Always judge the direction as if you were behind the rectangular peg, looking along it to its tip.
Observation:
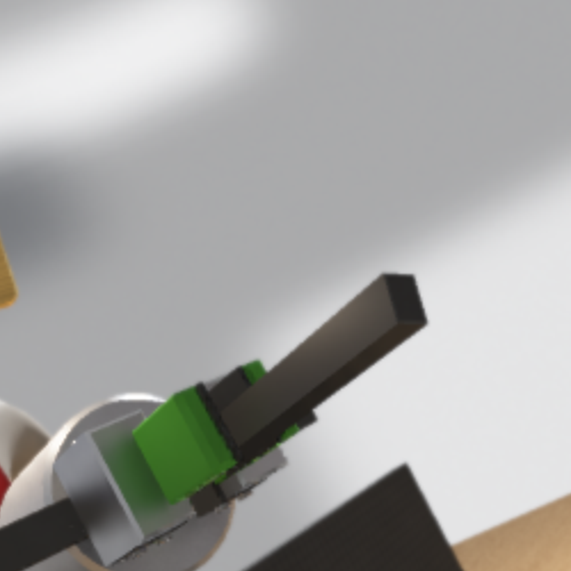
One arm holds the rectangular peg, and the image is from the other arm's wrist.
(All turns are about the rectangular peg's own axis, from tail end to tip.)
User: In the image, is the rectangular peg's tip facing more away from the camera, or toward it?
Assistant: Toward
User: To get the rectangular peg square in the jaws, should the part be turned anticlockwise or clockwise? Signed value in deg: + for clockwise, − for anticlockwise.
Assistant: 19
